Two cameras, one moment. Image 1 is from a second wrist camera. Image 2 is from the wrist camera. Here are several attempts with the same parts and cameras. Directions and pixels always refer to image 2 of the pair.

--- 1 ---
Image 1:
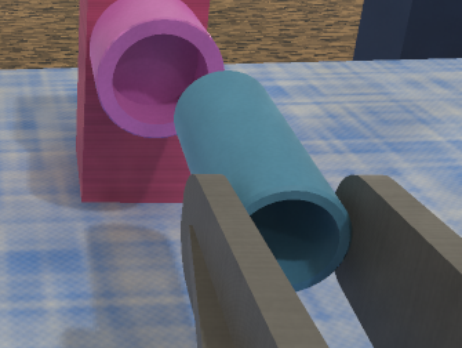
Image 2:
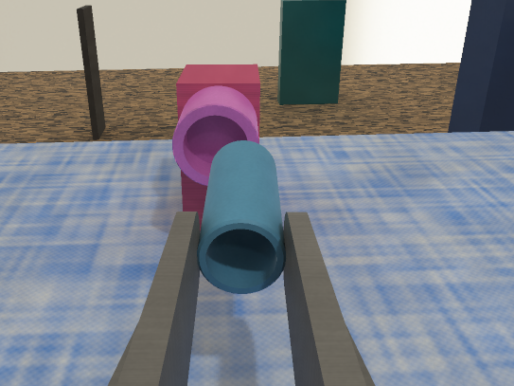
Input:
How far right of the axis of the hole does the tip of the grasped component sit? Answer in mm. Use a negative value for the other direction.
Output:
9.3

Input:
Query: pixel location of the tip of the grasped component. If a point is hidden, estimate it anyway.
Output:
(243, 171)

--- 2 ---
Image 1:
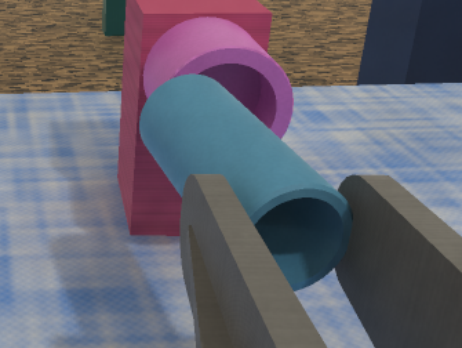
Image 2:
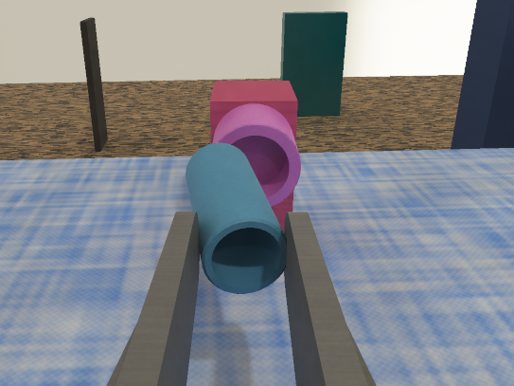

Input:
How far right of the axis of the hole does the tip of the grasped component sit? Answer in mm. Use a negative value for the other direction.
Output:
-11.3

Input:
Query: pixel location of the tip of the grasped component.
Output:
(218, 173)

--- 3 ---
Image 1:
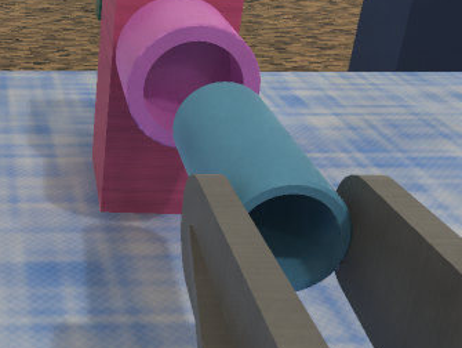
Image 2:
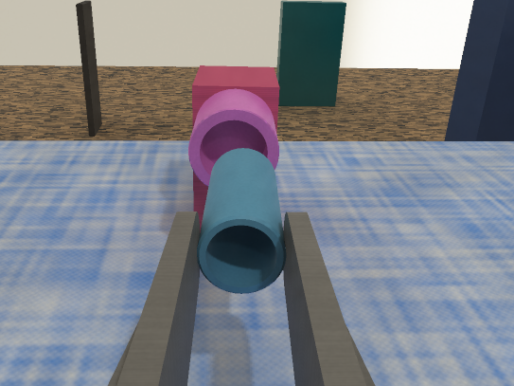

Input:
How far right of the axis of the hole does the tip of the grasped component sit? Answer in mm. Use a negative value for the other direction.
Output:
3.1

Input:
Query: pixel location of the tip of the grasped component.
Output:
(243, 179)
